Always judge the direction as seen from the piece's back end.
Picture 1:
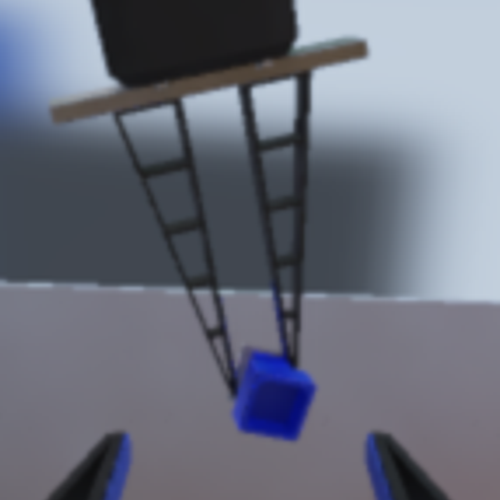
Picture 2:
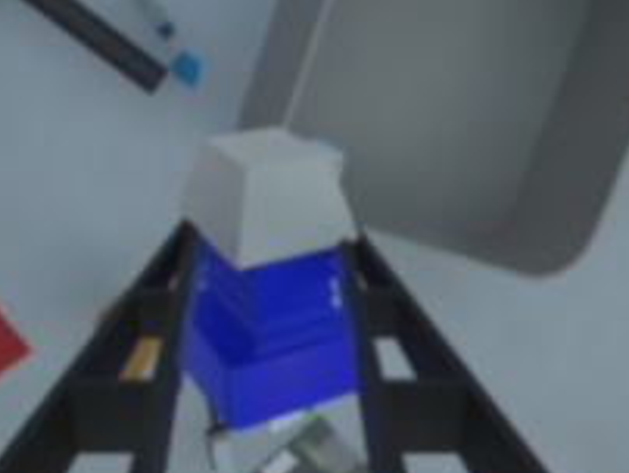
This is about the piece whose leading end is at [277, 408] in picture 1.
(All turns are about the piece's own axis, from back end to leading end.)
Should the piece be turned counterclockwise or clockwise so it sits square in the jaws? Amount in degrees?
28° clockwise

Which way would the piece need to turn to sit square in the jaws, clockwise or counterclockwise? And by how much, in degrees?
28° clockwise
